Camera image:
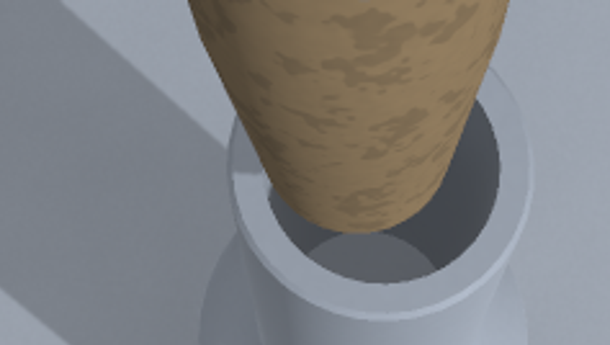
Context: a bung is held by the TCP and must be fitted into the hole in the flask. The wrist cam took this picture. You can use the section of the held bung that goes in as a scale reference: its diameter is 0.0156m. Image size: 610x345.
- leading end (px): (355, 139)
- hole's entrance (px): (381, 166)
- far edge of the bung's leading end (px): (363, 46)
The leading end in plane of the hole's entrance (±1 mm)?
no
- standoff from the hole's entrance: 4.9 mm
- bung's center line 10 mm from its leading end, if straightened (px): (359, 63)
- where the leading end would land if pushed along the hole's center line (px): (354, 169)
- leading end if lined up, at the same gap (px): (385, 135)
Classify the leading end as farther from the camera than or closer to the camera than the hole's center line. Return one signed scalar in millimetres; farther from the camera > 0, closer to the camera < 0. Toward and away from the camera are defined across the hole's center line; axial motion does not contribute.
-0.4
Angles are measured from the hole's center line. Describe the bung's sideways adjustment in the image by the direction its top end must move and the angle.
Right, 2.2°
